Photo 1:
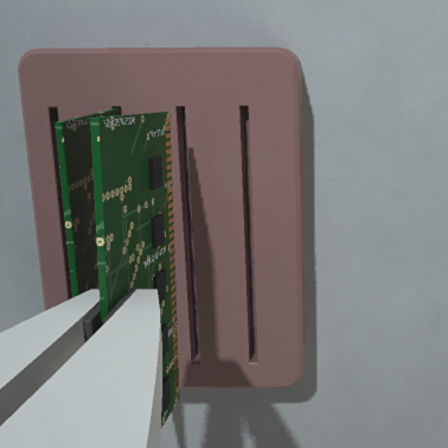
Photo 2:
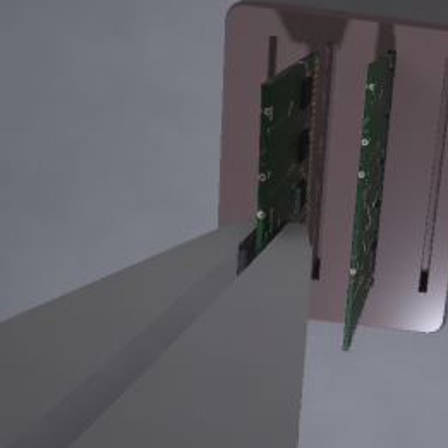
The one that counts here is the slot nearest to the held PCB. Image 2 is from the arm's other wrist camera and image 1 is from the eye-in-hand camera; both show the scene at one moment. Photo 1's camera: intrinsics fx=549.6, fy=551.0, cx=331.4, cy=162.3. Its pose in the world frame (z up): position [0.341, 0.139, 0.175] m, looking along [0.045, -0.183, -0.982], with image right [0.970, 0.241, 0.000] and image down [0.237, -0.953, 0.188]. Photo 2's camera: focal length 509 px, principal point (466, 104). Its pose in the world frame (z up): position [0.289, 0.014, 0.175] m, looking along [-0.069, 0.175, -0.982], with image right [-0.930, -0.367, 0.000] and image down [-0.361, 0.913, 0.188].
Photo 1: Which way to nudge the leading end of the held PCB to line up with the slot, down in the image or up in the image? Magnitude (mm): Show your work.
Leading end at (172, 259), slot at (187, 240)
Gap along the axis ≈ 16.0 mm
Pushed straight in, it lands at (187, 239)
Its miss has a component of 1.3 px up in the image
Scale that way ≈ 3.25 px/mm
Offset = 1.3 / 3.25 = 0.4 mm
So: 0.4 mm down
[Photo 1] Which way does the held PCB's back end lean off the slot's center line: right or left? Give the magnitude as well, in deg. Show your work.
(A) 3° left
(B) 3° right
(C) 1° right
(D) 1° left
Leading end at (172, 259)
20 mm back along its center line: (143, 284)
If it were straight, that would be at (147, 290)
The difference has a component of 4.1 px left
At about 4.34 px/mm, that's 4.1 / 4.34 = 0.9 mm
Its back end leans asin(0.9 / 20) = 3° that way, so its leading end points right
So: A
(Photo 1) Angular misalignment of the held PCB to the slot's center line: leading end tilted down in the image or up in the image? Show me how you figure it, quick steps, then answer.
Leading end at (172, 259)
20 mm back along its center line: (143, 284)
If it were straight, that would be at (147, 290)
The difference has a component of 5.5 px up in the image
At about 4.1 px/mm, that's 5.5 / 4.1 = 1.3 mm
Its back end leans asin(1.3 / 20) = 4° that way, so its leading end points down in the image
So: down
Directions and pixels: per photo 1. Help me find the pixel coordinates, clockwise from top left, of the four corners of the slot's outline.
(175, 109), (184, 109), (198, 360), (190, 360)
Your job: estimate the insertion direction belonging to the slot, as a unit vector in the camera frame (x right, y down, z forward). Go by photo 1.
[0.00, -0.19, 0.98]
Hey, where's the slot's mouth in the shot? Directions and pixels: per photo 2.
(323, 166)
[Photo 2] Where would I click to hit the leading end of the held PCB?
(308, 185)
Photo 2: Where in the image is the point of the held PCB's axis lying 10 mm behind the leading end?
(298, 200)
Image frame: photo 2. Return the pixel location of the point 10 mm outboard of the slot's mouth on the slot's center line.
(314, 177)
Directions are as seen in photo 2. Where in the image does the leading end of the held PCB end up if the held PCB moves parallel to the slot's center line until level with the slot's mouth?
(323, 168)
